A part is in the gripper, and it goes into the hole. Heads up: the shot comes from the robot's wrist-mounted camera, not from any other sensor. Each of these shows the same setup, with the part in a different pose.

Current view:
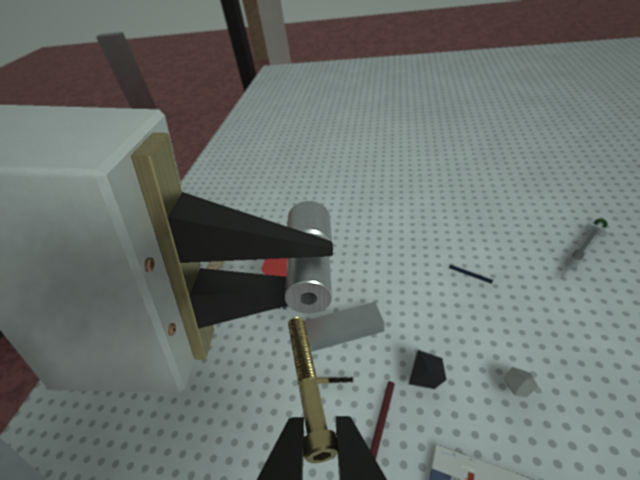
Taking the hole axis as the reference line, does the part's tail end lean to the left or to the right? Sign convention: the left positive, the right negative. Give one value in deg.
-11

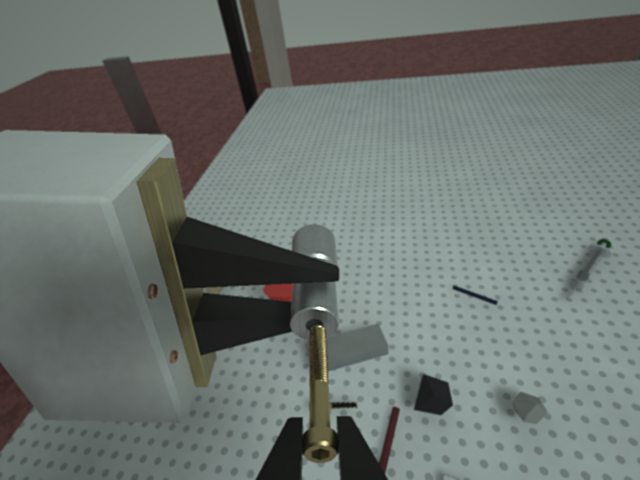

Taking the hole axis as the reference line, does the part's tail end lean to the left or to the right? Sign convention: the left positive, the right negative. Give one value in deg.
0

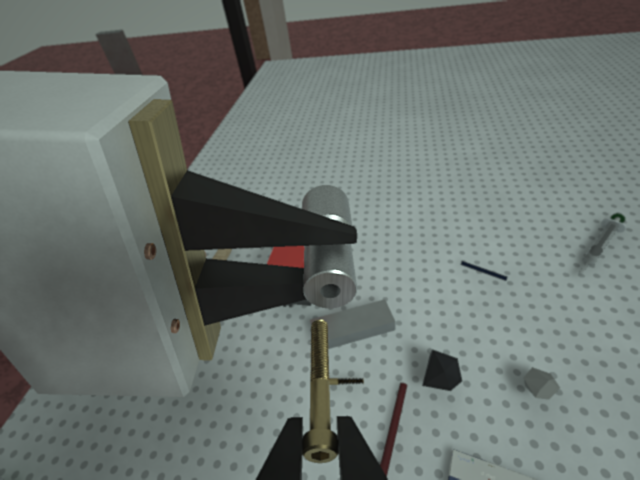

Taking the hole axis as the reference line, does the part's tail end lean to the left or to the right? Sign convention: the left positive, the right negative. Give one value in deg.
1

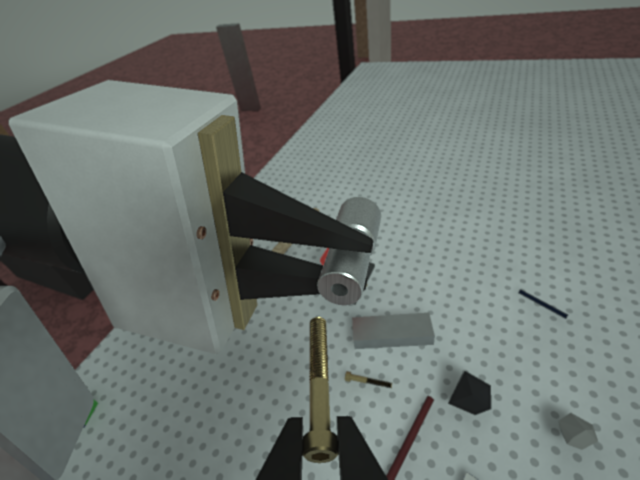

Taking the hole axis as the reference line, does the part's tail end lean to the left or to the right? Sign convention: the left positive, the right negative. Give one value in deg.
-14

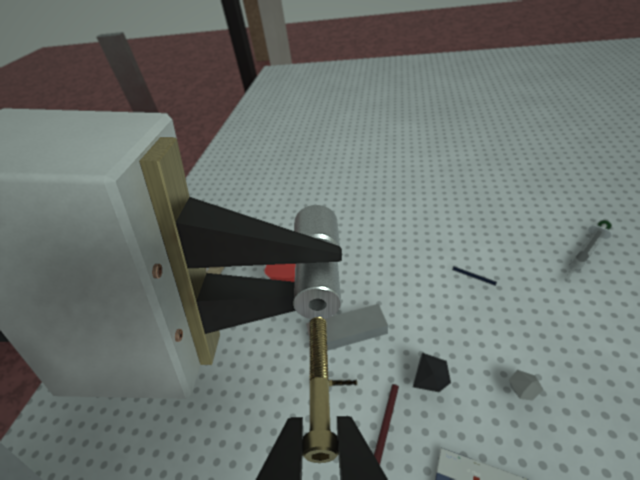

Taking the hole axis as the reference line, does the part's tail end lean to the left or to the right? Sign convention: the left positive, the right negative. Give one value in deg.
0

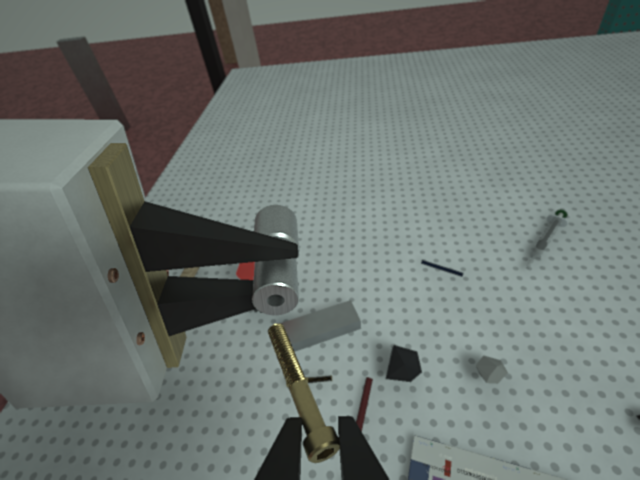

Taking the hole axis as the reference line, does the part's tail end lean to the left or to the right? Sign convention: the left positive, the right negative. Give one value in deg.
-17

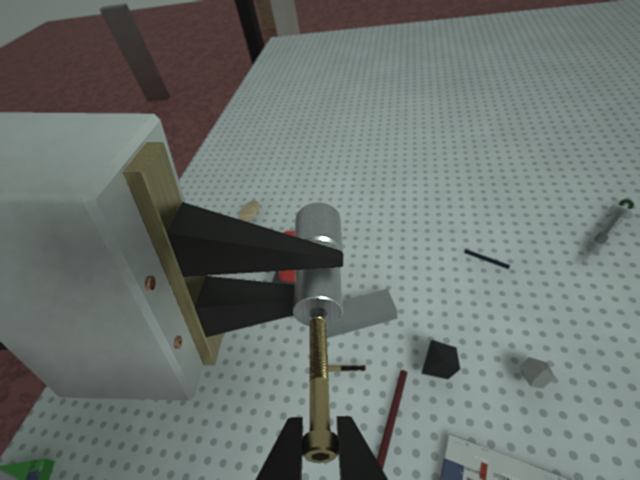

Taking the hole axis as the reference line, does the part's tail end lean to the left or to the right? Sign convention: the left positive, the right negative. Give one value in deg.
-1

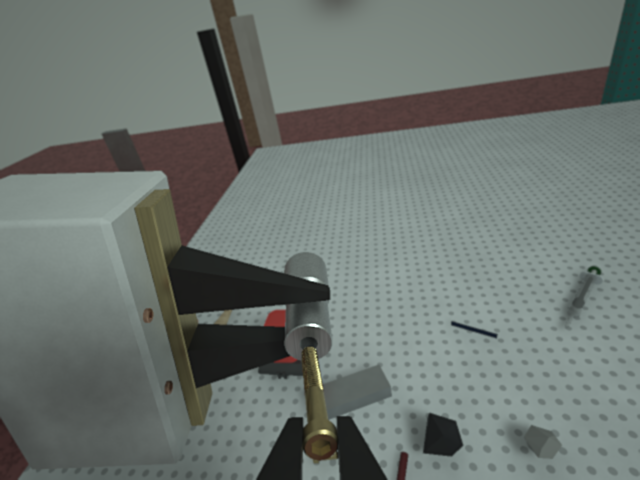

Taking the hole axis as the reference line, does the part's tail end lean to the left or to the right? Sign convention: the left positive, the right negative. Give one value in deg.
-3
